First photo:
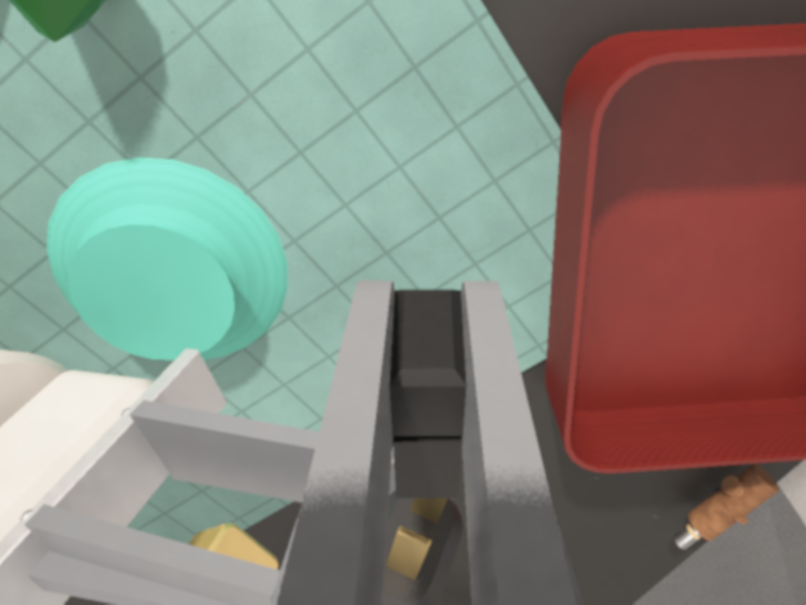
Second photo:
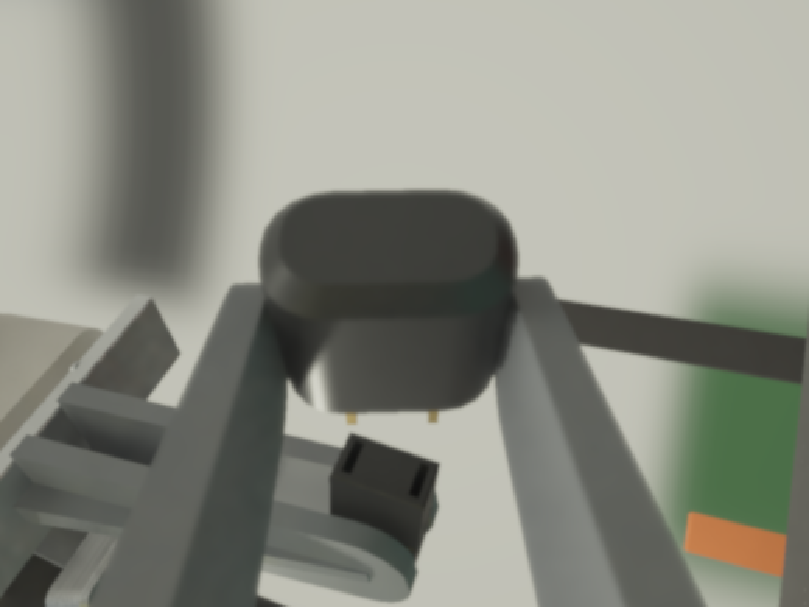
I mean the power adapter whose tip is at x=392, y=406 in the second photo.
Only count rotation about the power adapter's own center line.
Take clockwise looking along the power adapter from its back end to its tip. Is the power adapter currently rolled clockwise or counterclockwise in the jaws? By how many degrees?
0 degrees
